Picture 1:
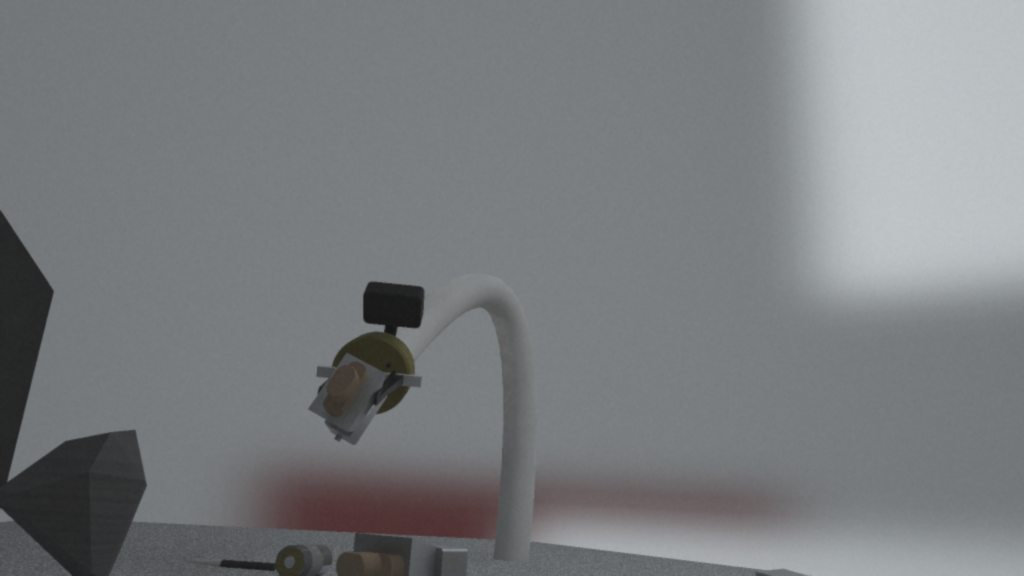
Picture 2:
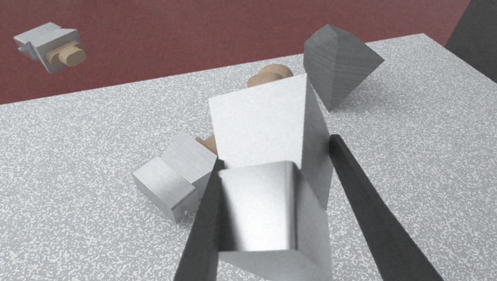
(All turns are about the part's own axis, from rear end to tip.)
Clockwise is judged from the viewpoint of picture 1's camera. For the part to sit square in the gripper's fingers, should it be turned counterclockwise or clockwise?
counterclockwise
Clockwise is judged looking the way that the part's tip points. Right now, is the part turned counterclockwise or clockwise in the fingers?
counterclockwise
